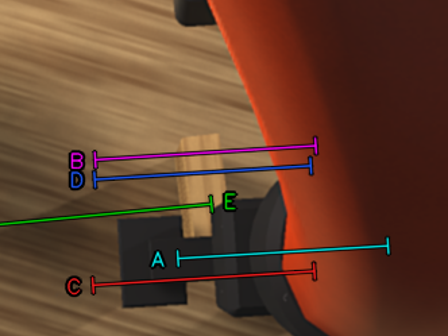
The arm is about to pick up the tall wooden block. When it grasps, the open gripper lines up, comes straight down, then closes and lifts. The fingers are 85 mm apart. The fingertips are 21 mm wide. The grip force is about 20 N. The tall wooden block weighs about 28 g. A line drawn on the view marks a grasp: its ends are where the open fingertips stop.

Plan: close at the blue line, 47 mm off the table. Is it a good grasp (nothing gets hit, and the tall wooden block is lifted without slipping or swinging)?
Yes.
